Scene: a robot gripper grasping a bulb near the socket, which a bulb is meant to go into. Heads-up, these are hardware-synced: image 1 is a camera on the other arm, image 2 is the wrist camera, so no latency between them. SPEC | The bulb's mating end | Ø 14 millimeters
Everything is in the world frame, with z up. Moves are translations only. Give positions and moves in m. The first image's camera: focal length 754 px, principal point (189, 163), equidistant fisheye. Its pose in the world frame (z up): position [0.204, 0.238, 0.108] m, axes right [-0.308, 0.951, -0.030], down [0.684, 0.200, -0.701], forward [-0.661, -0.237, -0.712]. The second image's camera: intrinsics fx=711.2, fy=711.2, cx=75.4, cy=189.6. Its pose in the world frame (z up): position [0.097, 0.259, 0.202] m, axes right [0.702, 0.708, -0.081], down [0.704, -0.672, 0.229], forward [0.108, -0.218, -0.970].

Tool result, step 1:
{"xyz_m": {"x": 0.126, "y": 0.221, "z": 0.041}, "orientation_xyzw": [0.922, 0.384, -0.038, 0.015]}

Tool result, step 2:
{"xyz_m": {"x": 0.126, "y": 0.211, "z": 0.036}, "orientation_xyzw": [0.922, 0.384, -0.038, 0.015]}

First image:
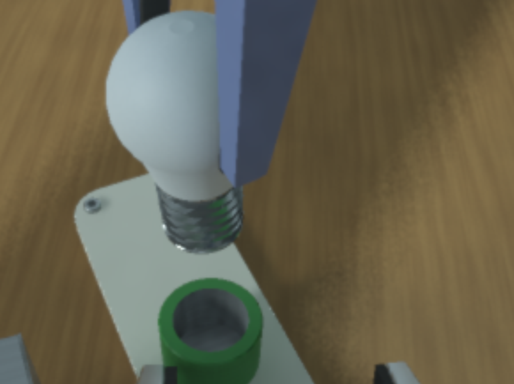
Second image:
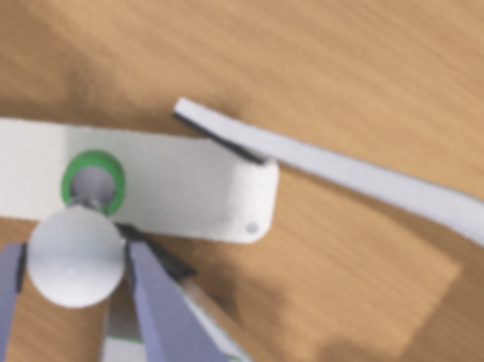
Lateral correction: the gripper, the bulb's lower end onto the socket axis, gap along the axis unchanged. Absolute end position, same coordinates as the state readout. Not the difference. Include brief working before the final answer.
Now at {"x": 0.126, "y": 0.211, "z": 0.036}
Move by {"x": -0.001, "y": 0.001, "z": 0.000}
x: 0.126 - 0.001 = 0.125
y: 0.211 + 0.001 = 0.212
z: 0.036 + 0.000 = 0.036
=> {"x": 0.125, "y": 0.212, "z": 0.036}
